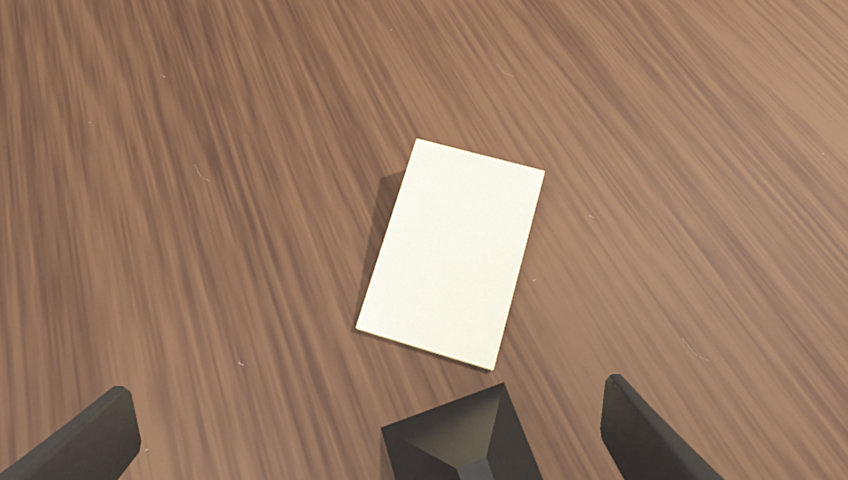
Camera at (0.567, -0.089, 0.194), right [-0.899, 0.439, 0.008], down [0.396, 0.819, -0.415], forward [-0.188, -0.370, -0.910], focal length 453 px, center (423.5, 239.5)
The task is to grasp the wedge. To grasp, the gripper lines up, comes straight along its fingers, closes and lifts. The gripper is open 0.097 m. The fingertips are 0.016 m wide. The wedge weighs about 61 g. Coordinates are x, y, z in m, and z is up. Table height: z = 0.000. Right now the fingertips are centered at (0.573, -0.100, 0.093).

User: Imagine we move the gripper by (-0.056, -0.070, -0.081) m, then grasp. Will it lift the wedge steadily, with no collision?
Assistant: Yes.
